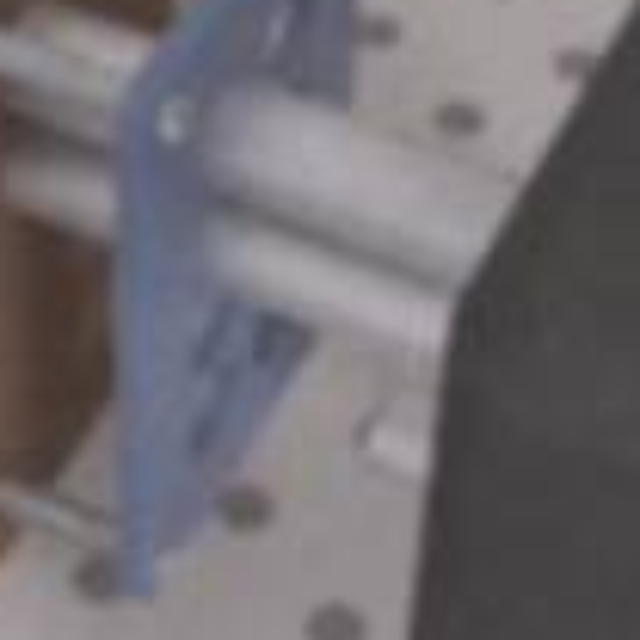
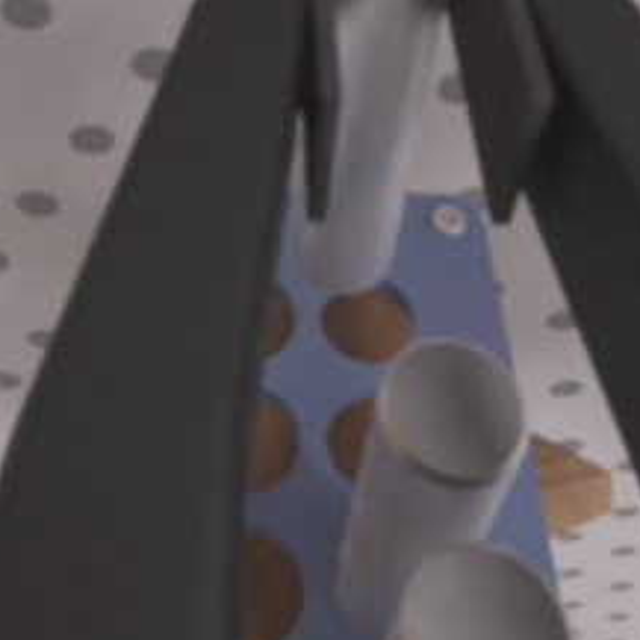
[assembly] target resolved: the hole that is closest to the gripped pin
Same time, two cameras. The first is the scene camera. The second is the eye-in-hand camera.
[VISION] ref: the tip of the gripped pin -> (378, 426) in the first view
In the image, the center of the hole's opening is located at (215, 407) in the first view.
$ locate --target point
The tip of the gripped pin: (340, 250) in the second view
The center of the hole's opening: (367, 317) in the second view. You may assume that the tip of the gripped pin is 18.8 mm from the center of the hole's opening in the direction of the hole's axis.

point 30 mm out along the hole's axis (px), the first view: (447, 504)
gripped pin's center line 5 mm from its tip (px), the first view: (417, 442)
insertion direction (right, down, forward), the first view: [-0.87, -0.35, 0.34]
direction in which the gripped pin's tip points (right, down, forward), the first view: [-0.87, -0.35, 0.34]
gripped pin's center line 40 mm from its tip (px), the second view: (375, 15)
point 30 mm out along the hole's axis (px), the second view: (393, 184)
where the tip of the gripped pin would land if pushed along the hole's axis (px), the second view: (328, 329)
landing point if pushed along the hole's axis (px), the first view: (235, 367)
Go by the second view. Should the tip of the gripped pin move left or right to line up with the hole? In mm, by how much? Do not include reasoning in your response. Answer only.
right, 5 mm
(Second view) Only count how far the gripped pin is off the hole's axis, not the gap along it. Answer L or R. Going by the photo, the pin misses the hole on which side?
L
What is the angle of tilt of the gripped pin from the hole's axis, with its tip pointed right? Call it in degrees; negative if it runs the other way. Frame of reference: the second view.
0
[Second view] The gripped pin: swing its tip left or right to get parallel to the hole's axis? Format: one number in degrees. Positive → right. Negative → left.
0
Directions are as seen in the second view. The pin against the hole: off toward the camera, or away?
toward the camera
